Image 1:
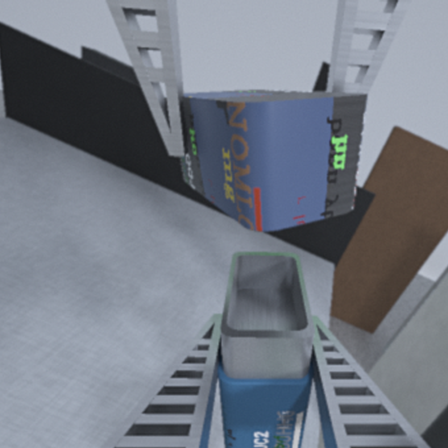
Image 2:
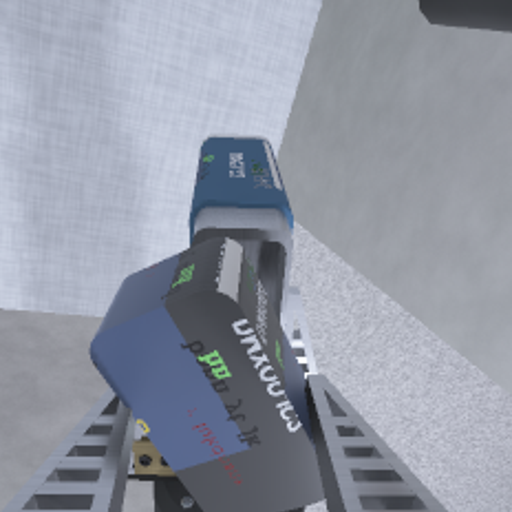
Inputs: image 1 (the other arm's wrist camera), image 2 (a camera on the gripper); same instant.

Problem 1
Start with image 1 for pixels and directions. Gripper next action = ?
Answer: Tilt the gripped box lid's back end 4° to the right, pivoting on its leading end. Twist it 27° clockwise, as seen from its back end. Move the gripped box lid 3.7 mm to the right and 5.4 mm toward the viewer. Then guide it straight on.
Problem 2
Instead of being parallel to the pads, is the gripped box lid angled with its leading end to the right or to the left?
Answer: right
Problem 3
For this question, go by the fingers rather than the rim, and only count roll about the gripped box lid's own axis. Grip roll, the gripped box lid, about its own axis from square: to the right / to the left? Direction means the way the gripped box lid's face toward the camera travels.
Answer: right
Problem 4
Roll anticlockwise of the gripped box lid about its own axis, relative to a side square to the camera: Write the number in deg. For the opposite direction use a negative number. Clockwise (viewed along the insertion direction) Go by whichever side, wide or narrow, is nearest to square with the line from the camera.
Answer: +26
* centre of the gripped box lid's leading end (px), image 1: (257, 191)
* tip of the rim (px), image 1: (266, 286)
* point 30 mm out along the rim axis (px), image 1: (269, 199)
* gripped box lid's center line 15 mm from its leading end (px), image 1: (254, 136)
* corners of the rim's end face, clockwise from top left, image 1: (233, 251), (298, 252), (316, 338), (218, 337)
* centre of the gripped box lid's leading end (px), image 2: (228, 360)
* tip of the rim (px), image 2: (239, 319)
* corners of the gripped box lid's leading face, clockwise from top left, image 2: (109, 283), (234, 227), (329, 425), (223, 457)
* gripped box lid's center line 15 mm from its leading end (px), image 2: (223, 398)
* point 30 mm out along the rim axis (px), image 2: (242, 377)
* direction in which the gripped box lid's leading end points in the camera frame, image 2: [0.07, -0.60, 0.80]
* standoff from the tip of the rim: 30.4 mm
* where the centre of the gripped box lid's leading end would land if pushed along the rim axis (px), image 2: (227, 302)
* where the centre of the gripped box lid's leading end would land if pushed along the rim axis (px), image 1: (256, 278)
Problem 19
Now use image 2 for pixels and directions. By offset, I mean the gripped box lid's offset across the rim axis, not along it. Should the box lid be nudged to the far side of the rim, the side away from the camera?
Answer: Yes
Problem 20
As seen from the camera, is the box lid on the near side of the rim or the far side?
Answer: near
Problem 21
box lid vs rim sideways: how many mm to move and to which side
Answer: 3.3 mm, right
